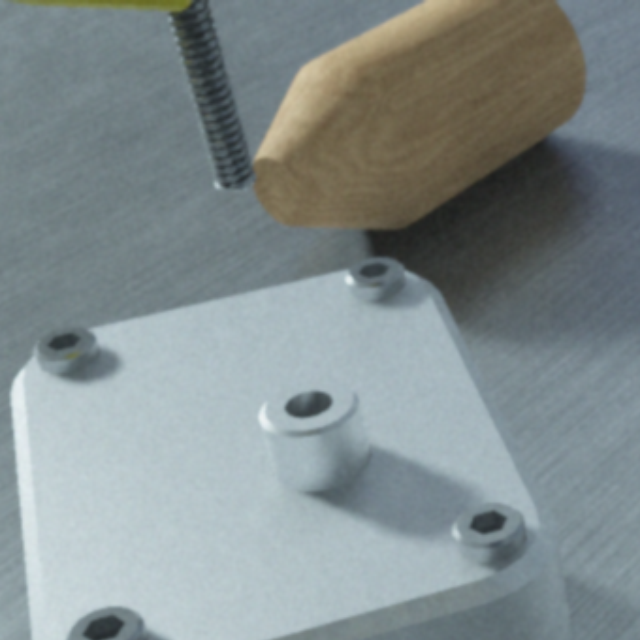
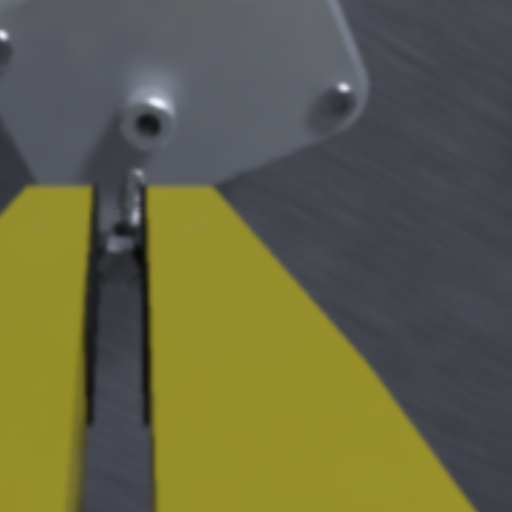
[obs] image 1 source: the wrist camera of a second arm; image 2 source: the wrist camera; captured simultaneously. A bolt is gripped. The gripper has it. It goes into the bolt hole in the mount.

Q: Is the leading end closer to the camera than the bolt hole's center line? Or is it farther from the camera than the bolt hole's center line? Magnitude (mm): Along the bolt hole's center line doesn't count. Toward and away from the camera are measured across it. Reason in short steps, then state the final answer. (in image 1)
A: Image 1: leading end at (236, 182), bolt hole at (308, 404)
Image 2: leading end at (133, 180), bolt hole at (147, 126)
Let g be the gap along the axis, d the offset away from image 1's camera, and s the offset to the right in image 1
s ≈ -1.3 mm
In image 1 it looks 16.6 mm out along the axis: 0.84 g + 0.54 d = 16.6
In image 2 it looks -2.1 mm across the axis (right is positive): 0.94 d + 0.35 s = -2.1
Solving: g = 20.9 mm, d = -1.8 mm
Answer: 1.8 mm closer
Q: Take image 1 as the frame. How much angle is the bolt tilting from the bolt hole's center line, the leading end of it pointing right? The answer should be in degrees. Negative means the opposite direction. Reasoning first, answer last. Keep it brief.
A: Leading end at (236, 182)
10 mm back along its center line: (200, 55)
If it were straight, that would be at (203, 50)
The difference has a component of 3.8 px left
At about 15.19 px/mm, that's 3.8 / 15.19 = 0.3 mm
Its back end leans asin(0.3 / 10) = 2° that way, so its leading end points right
Answer: +2
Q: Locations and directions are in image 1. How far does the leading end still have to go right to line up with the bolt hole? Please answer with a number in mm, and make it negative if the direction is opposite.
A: +1.3
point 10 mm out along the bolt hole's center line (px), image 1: (282, 297)
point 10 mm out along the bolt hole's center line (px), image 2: (148, 152)
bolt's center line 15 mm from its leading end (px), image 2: (124, 231)
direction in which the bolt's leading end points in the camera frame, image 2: [0.07, -0.41, 0.91]
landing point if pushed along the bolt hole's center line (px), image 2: (133, 122)
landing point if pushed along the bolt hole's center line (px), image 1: (295, 419)
